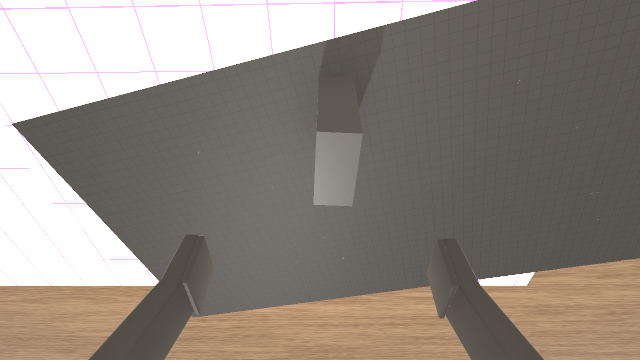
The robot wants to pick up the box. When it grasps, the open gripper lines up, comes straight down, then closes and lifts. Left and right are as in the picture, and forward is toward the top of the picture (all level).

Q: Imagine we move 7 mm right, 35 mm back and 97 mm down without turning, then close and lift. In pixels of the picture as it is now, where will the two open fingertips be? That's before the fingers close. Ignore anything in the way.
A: (268, 170) and (396, 172)

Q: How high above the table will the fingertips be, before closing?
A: 90 mm

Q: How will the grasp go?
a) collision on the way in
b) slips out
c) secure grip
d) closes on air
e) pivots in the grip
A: d

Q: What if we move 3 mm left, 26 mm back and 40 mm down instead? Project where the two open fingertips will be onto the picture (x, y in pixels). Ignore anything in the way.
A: (234, 222) and (397, 225)

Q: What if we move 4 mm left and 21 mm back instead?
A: (211, 284) and (412, 287)

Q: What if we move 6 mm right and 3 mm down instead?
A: (226, 246) and (444, 249)
